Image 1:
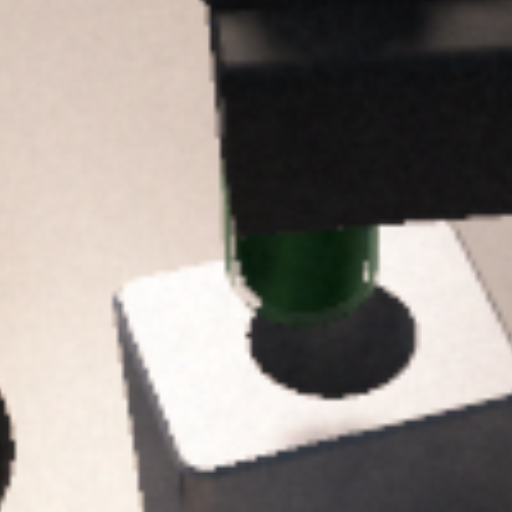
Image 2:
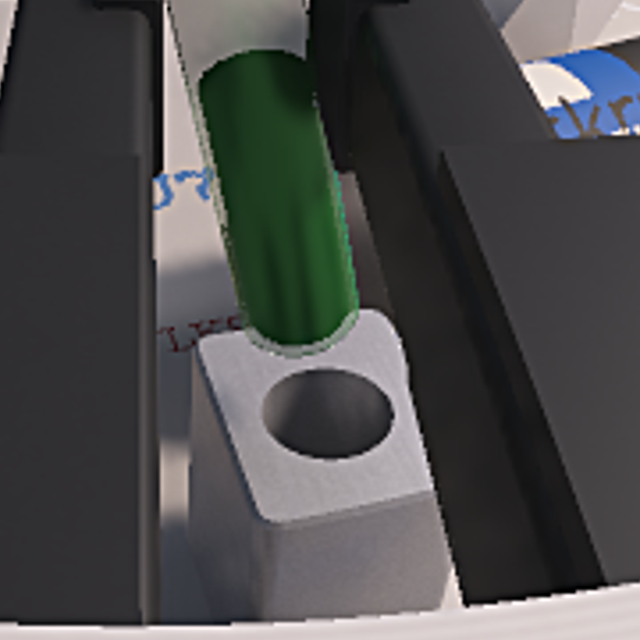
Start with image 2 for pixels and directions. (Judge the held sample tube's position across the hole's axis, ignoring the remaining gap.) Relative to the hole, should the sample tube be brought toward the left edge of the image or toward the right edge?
It should be brought toward the right edge.
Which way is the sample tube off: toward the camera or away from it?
Away from the camera, 2 mm.
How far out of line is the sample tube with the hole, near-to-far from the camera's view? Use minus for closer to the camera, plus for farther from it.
+2 mm
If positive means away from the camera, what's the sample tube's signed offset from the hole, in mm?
+2 mm
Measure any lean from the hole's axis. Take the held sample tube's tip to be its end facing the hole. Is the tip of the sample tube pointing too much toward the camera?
No
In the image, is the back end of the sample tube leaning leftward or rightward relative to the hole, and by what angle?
Leftward, 12°
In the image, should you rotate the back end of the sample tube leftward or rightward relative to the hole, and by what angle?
Rightward, 12°
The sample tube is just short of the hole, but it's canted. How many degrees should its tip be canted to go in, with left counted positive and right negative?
+12°
